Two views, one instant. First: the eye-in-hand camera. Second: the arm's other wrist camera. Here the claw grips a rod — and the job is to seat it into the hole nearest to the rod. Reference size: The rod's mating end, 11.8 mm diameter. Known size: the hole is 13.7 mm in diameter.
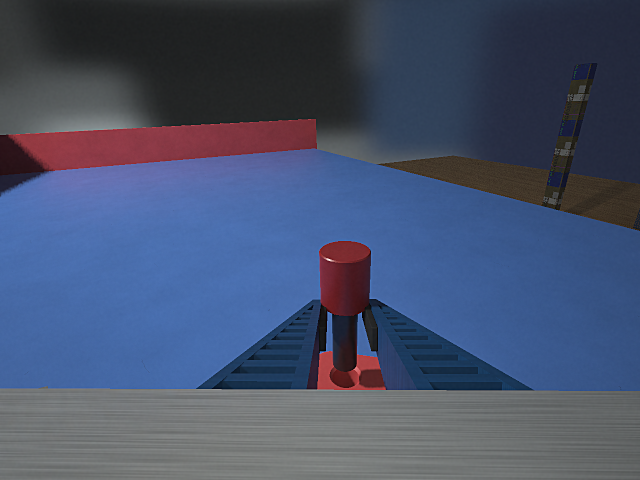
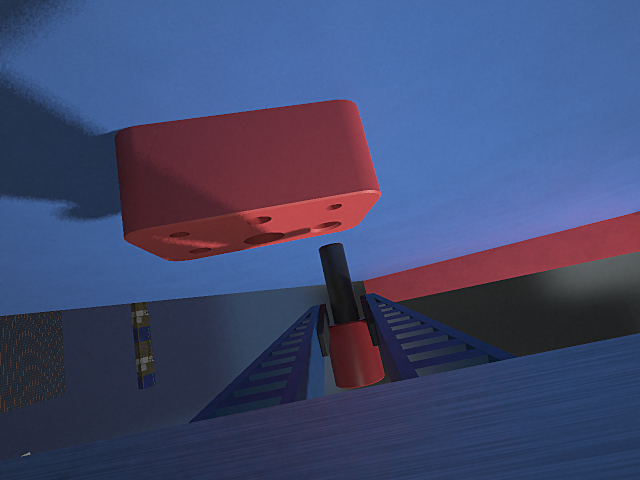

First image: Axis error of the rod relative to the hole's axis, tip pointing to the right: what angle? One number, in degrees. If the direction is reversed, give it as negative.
-0.4

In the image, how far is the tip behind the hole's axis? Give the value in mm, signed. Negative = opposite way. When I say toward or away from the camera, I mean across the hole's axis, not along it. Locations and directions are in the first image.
-3

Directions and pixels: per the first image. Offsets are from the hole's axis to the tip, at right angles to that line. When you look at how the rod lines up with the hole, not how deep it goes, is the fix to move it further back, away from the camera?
Yes

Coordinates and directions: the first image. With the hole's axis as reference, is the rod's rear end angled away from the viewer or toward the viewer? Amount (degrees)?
0.1 deg toward
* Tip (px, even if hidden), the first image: [344, 363]
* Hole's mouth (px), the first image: [345, 375]
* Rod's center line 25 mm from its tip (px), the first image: [344, 321]
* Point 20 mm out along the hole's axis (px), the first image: [345, 343]
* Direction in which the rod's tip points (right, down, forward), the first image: [0.03, 0.92, 0.38]
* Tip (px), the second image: [330, 245]
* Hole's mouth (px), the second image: [325, 227]
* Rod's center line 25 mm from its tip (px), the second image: [342, 298]
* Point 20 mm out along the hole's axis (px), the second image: [334, 267]
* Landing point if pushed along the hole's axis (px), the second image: [325, 225]
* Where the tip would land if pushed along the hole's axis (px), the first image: [344, 379]
